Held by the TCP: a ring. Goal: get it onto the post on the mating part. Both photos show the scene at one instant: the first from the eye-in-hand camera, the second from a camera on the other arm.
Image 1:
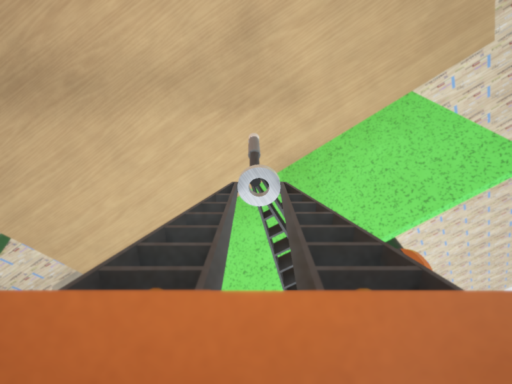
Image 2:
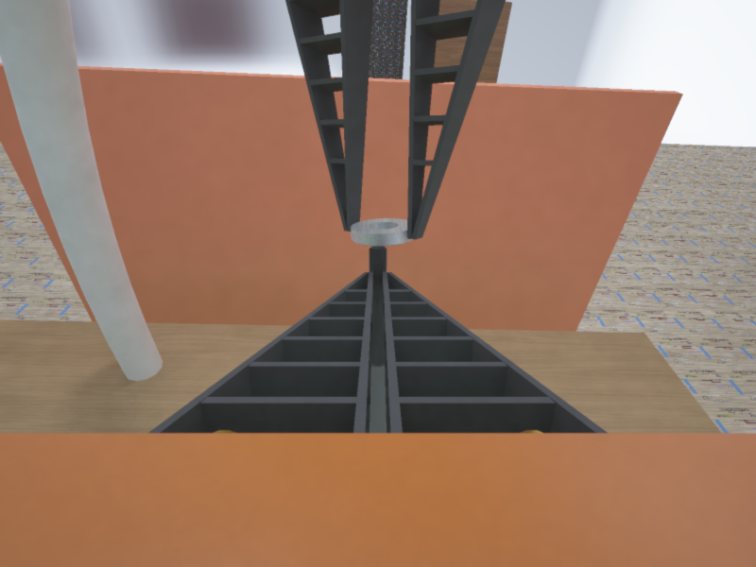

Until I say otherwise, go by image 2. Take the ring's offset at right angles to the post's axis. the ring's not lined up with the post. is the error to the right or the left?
to the right
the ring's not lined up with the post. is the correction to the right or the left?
to the left
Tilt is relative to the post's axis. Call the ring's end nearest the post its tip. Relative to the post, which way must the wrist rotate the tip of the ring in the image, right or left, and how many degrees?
Left, 2 degrees
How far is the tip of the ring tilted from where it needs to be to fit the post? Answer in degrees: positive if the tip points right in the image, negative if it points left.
+2°
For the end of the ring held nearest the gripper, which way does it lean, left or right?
left
